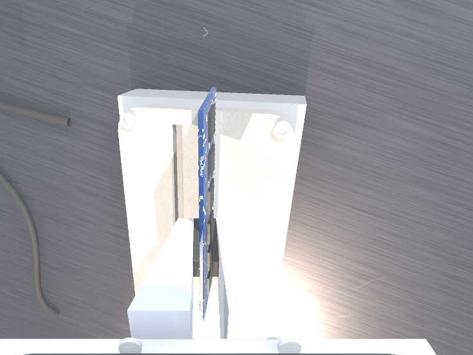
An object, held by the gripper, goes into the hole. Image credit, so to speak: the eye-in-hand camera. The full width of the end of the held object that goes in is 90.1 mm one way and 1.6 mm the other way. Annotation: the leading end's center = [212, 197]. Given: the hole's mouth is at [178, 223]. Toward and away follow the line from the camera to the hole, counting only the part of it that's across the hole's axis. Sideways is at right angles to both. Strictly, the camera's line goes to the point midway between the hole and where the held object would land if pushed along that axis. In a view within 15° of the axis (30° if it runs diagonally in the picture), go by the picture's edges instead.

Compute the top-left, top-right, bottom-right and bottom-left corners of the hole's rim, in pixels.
[172, 125], [180, 126], [183, 297], [177, 296]

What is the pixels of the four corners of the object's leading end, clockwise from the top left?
[211, 93], [216, 93], [212, 272], [209, 272]

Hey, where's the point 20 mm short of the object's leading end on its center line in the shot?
[205, 222]

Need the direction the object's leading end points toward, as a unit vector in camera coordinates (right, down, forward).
[0.16, -0.56, 0.81]

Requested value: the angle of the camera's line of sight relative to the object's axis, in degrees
29.4

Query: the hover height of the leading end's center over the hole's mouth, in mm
5.7

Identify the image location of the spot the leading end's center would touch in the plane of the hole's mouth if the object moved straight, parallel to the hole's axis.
[214, 192]

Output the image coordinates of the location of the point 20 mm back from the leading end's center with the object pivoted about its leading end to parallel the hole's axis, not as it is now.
[202, 218]

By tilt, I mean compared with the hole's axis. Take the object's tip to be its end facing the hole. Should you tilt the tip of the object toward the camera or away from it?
away

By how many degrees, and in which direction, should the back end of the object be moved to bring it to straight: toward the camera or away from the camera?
2.8°, toward the camera

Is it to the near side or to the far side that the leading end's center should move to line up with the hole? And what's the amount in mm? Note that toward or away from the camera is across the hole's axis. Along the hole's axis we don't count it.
23.3 mm to the far side

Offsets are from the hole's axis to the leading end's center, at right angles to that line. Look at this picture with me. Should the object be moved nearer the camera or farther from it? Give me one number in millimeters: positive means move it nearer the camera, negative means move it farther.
-23.3 mm

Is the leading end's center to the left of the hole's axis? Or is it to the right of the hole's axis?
right

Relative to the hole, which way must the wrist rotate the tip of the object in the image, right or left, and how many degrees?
Right, 5.3 degrees

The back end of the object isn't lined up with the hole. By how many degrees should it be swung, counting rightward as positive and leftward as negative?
-5.3°

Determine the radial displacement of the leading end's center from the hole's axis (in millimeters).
24.7
